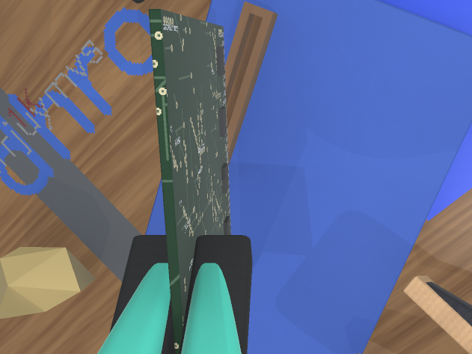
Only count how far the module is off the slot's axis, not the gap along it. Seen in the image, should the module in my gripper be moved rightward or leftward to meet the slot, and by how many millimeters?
Leftward, 6.7 mm

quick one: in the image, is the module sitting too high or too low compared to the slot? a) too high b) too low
b

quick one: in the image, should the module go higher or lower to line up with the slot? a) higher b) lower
a

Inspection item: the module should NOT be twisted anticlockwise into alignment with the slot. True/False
True

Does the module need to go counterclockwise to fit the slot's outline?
No

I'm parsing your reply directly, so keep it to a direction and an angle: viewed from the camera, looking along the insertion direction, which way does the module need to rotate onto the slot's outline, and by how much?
clockwise 20°

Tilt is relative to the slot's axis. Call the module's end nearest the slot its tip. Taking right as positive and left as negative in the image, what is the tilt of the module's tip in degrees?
-8°
